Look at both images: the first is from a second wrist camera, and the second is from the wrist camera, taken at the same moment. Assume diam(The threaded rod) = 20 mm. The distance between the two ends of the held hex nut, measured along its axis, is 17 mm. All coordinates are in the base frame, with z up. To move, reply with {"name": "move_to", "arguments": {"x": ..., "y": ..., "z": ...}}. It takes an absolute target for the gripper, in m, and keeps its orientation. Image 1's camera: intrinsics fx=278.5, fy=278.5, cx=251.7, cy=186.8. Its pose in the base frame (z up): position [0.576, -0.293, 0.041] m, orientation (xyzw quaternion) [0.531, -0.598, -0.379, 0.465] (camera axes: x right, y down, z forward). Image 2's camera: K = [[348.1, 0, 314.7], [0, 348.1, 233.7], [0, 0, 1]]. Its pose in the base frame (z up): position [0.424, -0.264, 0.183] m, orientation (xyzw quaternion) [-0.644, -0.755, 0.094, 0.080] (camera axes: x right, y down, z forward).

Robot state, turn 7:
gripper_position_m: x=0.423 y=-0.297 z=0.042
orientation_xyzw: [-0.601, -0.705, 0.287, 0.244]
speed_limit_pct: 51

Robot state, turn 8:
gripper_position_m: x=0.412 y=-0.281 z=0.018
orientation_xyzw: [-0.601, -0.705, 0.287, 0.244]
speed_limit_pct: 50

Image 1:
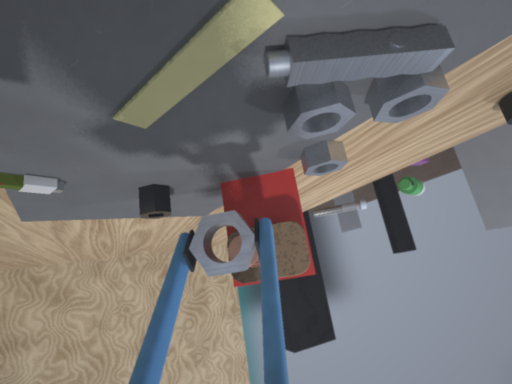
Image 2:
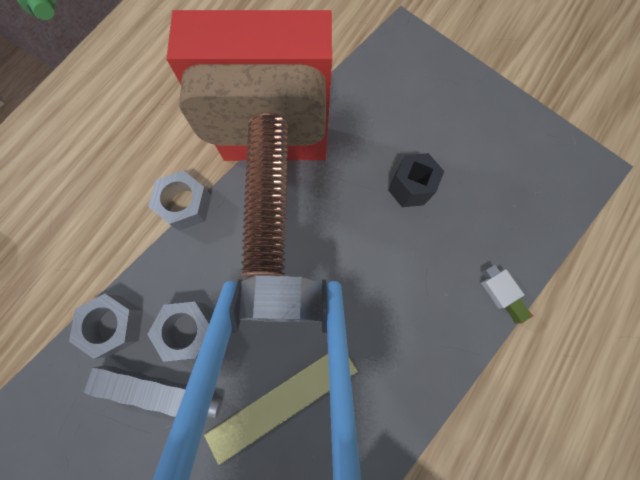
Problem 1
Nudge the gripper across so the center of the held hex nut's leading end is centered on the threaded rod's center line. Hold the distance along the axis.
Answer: {"name": "move_to", "arguments": {"x": 0.413, "y": -0.289, "z": 0.023}}

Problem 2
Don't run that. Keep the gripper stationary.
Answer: {"name": "move_to", "arguments": {"x": 0.412, "y": -0.281, "z": 0.018}}

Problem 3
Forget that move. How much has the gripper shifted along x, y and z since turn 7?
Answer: x=-0.011 y=0.016 z=-0.024

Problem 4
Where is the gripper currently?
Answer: x=0.412 y=-0.281 z=0.018
